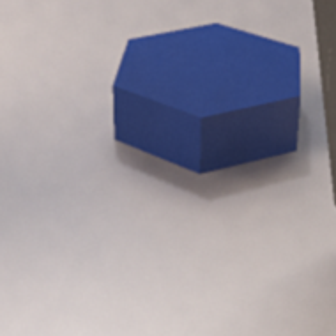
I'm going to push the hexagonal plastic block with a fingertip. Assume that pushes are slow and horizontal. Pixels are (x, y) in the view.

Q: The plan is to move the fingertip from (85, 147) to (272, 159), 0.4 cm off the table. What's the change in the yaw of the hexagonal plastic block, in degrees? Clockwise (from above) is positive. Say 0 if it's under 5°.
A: -26
